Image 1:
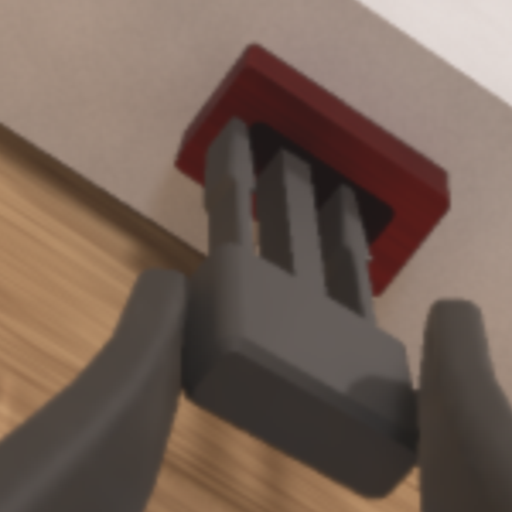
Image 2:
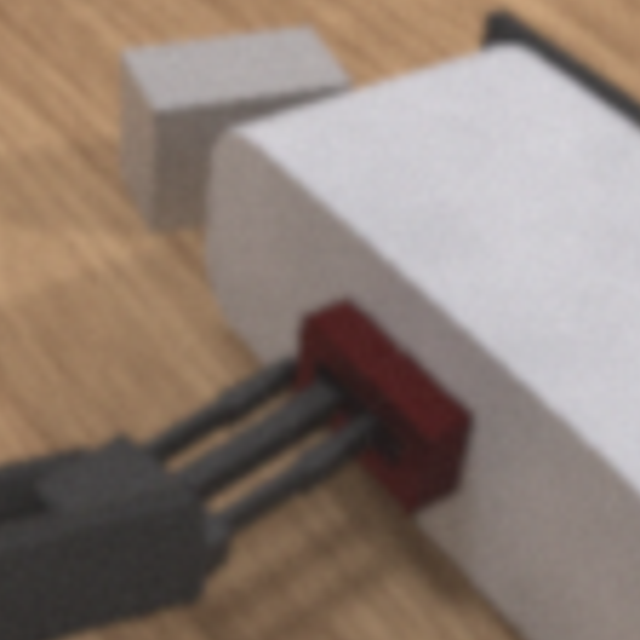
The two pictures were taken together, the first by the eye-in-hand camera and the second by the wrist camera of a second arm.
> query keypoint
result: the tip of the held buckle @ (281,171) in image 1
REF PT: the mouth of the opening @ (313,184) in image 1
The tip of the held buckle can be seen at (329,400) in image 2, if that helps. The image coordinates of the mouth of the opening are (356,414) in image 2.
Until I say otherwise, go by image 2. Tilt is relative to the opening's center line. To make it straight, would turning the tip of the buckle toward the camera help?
Yes
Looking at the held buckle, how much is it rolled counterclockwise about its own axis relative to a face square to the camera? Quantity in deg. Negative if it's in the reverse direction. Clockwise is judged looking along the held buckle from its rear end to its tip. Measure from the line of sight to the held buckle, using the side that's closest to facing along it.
33
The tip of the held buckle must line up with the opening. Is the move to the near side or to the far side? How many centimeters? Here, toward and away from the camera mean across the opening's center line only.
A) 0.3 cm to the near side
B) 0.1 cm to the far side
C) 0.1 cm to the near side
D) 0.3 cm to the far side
A
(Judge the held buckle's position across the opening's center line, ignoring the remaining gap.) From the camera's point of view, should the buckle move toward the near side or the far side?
Toward the near side.
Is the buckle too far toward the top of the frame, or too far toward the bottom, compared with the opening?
Too far toward the top
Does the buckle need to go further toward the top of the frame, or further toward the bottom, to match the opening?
Further toward the bottom
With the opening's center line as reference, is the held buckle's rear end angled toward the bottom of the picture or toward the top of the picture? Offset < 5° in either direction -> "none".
down
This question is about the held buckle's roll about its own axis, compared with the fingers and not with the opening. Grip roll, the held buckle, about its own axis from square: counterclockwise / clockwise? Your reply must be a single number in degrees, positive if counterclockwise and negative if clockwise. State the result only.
-32
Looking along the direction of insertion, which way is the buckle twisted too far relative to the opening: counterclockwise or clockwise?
clockwise
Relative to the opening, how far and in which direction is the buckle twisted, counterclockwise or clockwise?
It's twisted 2° clockwise.
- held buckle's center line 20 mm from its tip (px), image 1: (290,266)
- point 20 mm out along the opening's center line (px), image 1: (305,262)
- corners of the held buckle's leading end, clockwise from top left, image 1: (233,116), (354,192), (327,224), (206,150)
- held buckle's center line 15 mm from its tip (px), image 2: (253,448)
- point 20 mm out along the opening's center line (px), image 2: (240,463)
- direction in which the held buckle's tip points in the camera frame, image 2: [0.81, -0.43, 0.40]
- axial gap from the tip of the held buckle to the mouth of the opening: 0.2 cm
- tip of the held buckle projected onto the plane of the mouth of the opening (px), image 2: (338,397)
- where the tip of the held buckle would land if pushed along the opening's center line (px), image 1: (282,166)
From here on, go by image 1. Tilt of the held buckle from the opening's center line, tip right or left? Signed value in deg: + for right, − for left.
-7
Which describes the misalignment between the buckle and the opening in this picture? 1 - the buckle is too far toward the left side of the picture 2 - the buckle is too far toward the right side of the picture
1
